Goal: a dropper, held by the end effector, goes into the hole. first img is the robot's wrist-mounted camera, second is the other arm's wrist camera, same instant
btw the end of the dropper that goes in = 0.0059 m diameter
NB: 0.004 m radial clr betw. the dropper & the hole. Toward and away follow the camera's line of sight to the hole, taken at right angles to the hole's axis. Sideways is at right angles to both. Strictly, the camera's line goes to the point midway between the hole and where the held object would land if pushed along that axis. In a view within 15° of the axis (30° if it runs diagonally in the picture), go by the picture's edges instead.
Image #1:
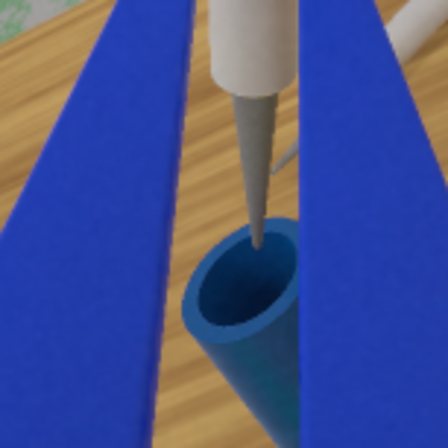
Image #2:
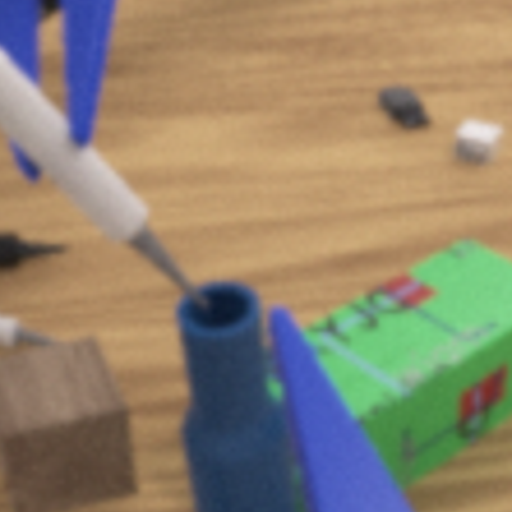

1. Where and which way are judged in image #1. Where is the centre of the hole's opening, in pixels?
[247, 277]
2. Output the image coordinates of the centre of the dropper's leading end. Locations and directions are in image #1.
[257, 244]
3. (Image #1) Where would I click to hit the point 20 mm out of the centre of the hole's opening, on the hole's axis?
[164, 164]
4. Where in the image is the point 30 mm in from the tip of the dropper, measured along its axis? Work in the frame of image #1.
[254, 47]
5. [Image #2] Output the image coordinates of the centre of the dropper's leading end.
[204, 305]
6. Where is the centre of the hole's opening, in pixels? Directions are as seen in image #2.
[218, 308]
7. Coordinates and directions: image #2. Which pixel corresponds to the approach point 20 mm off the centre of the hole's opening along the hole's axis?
[207, 233]
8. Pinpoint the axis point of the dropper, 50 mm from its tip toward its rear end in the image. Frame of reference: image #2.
[55, 147]
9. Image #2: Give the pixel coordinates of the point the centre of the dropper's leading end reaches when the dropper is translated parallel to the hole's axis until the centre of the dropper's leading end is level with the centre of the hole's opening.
[206, 315]
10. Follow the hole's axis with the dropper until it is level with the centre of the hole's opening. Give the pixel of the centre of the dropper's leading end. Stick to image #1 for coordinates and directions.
[268, 259]
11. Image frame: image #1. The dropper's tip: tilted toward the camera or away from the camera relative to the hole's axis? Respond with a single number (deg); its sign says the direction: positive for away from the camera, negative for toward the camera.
+15
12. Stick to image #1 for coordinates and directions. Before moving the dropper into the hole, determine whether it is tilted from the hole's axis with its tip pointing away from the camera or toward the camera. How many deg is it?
Away, 15°
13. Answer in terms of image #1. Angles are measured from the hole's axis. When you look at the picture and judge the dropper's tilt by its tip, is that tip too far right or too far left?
The tip is too far left.
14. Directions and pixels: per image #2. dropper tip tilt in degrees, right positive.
28
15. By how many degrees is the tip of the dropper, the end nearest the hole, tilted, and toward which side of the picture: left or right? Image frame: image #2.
28° to the right
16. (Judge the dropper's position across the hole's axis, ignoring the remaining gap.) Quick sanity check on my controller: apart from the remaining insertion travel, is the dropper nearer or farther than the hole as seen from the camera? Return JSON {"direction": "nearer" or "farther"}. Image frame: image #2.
{"direction": "nearer"}
